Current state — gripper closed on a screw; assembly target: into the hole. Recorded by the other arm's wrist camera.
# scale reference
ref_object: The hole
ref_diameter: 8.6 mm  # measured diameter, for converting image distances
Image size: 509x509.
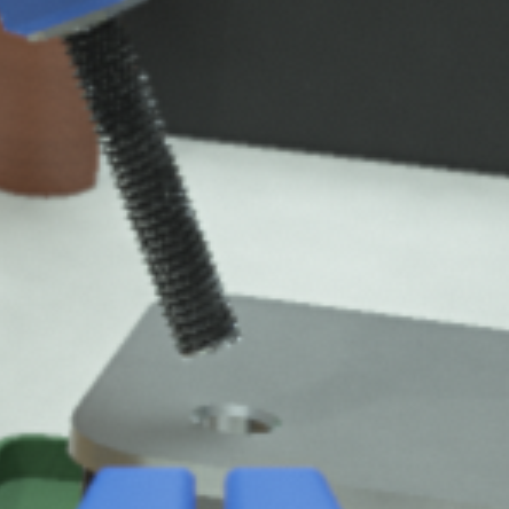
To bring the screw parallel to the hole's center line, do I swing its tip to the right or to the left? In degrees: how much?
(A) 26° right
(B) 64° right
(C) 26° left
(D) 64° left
C
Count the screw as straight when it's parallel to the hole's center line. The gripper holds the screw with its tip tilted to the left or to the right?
The tip is tilted to the right.
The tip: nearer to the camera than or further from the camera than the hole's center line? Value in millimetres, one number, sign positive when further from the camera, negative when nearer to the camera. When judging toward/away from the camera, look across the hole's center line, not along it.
-3.1
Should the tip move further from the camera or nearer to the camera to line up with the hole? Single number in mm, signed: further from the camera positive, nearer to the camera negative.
3.1
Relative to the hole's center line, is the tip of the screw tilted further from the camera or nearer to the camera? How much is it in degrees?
nearer, 2°
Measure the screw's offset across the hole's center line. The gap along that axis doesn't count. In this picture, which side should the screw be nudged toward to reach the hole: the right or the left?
It should be nudged toward the right.
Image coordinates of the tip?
[211, 346]
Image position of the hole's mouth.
[236, 418]
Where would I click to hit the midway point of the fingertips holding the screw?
[84, 8]
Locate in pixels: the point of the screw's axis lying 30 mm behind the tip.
[117, 98]
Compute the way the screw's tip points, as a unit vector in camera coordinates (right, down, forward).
[0.35, 0.93, 0.15]
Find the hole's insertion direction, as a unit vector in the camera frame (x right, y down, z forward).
[-0.09, 0.97, 0.21]
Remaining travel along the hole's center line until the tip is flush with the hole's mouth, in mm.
9.3 mm
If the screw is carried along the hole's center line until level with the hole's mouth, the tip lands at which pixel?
[203, 423]
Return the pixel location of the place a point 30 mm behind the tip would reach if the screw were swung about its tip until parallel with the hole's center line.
[237, 85]
